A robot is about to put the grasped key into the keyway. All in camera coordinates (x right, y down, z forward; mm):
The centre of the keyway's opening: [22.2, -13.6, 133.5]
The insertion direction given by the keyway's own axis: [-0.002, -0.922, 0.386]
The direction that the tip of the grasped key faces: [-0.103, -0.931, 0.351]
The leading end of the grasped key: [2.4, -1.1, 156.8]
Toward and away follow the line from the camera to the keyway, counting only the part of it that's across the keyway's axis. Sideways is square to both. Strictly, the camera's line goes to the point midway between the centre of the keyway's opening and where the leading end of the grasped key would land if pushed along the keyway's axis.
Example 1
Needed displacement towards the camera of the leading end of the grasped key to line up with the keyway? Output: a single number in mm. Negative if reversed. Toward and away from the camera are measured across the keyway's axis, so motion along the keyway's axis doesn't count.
24.3

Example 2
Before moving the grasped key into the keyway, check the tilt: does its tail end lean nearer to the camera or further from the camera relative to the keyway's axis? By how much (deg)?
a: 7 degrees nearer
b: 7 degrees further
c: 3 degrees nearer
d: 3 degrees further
d

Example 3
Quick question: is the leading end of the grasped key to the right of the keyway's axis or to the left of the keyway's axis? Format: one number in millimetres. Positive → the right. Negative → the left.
-22.3

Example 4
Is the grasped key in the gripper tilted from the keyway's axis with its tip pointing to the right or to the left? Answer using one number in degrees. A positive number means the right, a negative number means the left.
-6
